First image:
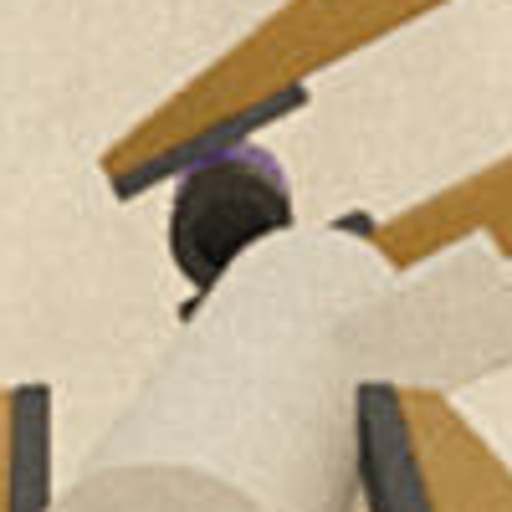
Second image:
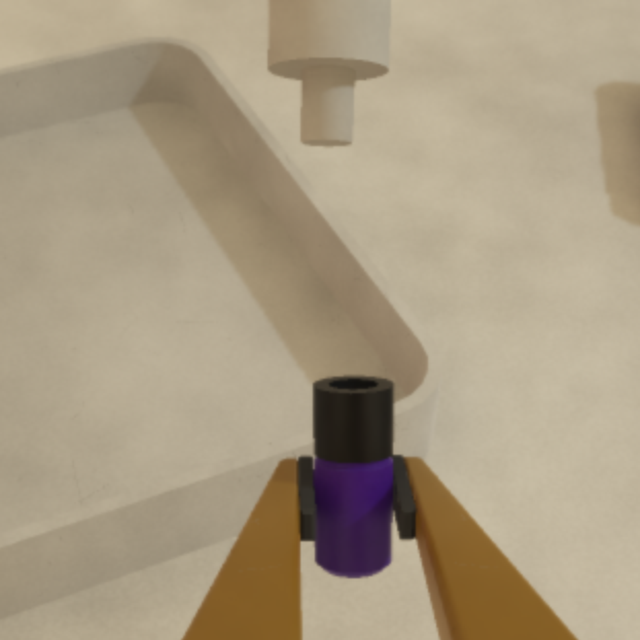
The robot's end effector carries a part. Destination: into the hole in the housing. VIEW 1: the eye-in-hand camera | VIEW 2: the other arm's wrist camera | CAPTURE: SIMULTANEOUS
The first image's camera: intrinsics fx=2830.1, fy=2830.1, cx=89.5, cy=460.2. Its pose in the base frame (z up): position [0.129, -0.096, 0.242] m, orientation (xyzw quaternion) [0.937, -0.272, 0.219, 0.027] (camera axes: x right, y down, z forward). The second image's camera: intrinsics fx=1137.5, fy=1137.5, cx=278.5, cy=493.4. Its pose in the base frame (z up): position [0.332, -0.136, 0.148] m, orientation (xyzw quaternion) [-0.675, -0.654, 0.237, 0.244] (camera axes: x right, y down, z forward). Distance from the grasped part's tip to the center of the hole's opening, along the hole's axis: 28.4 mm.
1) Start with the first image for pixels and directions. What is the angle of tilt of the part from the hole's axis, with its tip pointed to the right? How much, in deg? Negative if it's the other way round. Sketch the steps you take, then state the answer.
Tip at (325, 302)
50 mm back along its center line: (217, 498)
If it were straight, that would be at (356, 469)
The difference has a component of 138.2 px to the left
At about 19.69 px/mm, that's 138.2 / 19.69 = 7.0 mm
Its rear end leans asin(7.0 / 50) = 8° that way, so its tip points to the right
=> 8

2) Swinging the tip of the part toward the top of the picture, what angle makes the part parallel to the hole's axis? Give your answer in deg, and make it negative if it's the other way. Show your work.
Tip at (325, 302)
50 mm back along its center line: (217, 498)
If it were straight, that would be at (356, 469)
The difference has a component of 33.9 px toward the bottom of the picture
At about 19.12 px/mm, that's 33.9 / 19.12 = 1.8 mm
Its rear end leans asin(1.8 / 50) = 2° that way, so its tip points toward the top of the picture
=> -2

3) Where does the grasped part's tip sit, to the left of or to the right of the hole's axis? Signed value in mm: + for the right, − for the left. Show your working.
Tip at (325, 302), hole at (231, 235)
Gap along the axis ≈ 28.4 mm
Pushed straight in, it lands at (313, 241)
Its miss has a component of 81.9 px to the right
Scale that way ≈ 12.9 px/mm
Offset = 81.9 / 12.9 = 6.3 mm
=> 6.3
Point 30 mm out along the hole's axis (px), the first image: (231, 300)
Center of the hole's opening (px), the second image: (353, 384)
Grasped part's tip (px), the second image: (326, 143)
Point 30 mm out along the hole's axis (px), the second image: (353, 127)
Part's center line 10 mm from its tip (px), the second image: (328, 48)
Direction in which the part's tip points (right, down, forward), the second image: [-0.02, 0.99, 0.17]
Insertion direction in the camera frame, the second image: [0.02, 0.95, 0.30]
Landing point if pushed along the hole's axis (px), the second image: (327, 394)
